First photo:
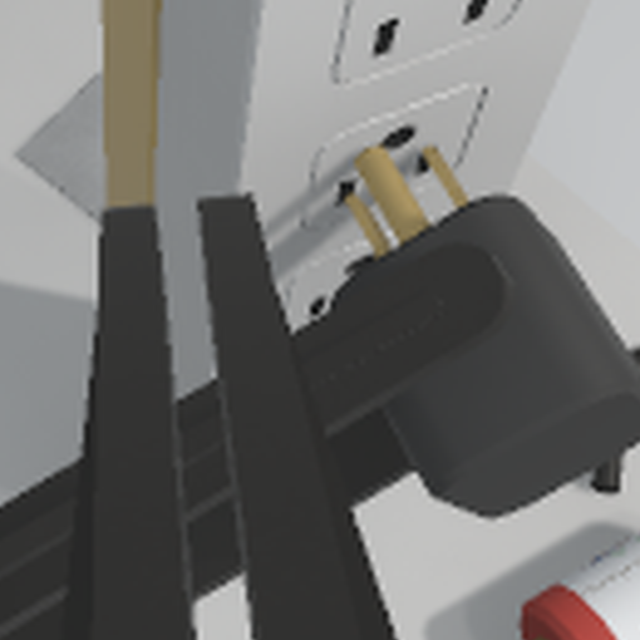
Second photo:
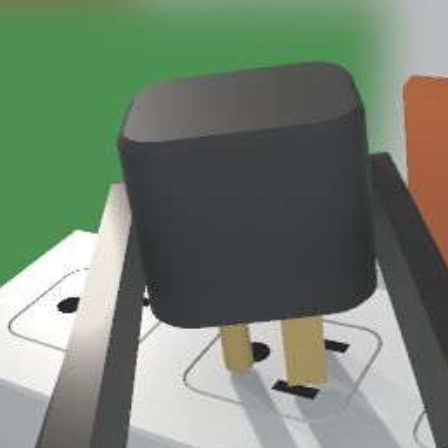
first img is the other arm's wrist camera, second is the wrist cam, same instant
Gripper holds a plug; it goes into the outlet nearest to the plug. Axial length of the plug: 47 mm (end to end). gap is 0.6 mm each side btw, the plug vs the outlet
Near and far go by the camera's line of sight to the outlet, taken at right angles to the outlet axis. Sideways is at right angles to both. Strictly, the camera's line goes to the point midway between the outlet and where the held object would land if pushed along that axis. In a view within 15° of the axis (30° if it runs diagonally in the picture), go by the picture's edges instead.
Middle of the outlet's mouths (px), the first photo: (391,159)
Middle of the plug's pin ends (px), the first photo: (381,166)
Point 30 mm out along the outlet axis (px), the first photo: (498,342)
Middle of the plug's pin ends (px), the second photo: (274,362)
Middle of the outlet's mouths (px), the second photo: (284,359)
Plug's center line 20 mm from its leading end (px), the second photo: (261,260)
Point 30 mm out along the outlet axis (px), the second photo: (269,201)
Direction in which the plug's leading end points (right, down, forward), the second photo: [0.15, 0.92, 0.36]
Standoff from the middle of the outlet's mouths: 0.7 mm
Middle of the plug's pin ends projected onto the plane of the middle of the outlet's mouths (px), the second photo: (275,365)
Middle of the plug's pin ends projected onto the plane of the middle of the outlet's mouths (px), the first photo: (379,162)

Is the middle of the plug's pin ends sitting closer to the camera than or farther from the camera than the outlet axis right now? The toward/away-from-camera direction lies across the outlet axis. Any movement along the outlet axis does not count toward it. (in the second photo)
Closer

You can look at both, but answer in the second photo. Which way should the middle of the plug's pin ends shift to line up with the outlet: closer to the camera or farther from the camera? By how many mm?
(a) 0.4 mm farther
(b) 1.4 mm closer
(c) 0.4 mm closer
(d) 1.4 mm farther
d

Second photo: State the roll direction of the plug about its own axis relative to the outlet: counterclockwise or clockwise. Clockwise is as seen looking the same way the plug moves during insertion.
Counterclockwise

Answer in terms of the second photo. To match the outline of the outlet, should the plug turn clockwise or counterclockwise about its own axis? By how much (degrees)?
28° clockwise

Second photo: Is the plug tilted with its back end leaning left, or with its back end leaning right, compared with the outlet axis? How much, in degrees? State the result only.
2° left
